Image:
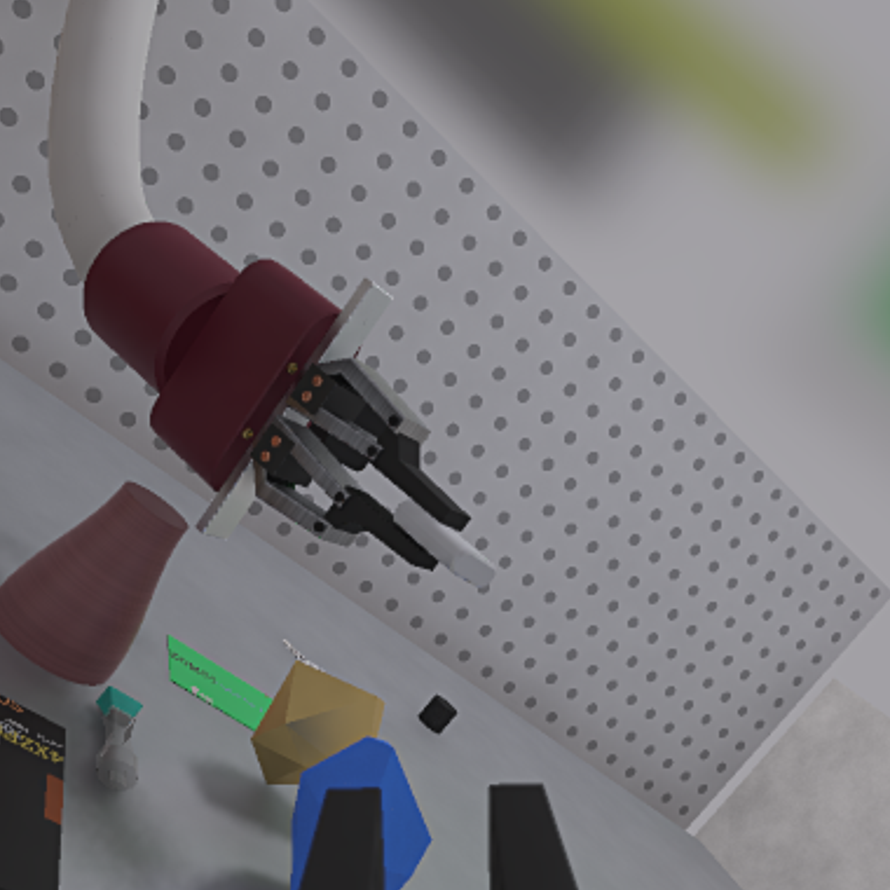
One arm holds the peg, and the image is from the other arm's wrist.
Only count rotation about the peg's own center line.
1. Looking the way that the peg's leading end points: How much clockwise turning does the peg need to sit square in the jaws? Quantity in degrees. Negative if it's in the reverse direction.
6

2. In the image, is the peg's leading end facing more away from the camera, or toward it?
Toward
